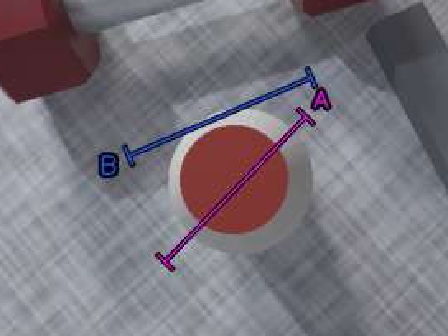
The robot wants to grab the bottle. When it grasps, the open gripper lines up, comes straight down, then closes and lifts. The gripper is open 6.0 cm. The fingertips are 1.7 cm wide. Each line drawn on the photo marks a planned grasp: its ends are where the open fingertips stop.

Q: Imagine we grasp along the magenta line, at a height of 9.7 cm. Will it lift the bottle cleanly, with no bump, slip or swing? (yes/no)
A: yes
